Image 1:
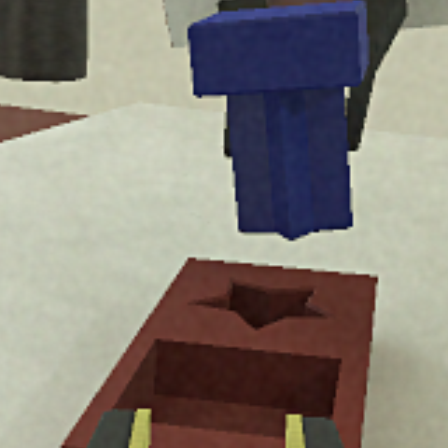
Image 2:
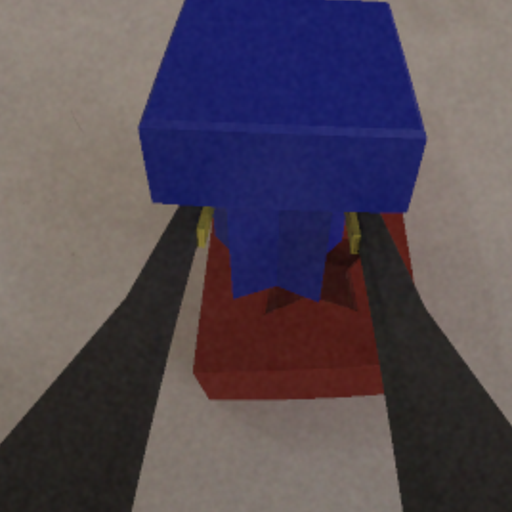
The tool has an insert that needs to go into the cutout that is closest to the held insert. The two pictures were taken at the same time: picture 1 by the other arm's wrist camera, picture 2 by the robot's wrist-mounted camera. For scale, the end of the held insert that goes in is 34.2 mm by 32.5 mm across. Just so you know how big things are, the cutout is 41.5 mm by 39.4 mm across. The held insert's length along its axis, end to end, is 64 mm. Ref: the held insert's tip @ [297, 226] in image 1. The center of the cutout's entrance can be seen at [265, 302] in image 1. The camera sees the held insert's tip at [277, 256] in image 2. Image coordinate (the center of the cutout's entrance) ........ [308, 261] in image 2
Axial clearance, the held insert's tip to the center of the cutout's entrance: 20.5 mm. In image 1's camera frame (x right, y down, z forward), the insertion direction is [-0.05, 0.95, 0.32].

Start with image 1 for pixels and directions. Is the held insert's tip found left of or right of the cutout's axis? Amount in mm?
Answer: Right, 8 mm
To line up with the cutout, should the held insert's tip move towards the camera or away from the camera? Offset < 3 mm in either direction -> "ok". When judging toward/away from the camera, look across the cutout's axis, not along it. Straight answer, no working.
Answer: Towards
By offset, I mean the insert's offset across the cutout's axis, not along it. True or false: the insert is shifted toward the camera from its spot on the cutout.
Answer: False
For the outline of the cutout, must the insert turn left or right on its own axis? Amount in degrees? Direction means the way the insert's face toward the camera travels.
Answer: 0 degrees
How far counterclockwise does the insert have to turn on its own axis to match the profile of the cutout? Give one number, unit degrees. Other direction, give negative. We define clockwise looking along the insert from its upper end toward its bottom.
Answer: 0
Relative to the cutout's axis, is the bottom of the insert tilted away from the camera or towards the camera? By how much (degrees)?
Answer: Towards, 1 degree
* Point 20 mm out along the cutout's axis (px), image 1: [270, 238]
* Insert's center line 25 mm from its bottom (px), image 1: [291, 145]
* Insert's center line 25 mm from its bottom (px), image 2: [280, 192]
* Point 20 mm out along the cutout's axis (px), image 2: [302, 219]
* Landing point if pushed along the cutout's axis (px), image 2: [286, 297]
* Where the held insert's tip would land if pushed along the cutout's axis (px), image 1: [292, 291]
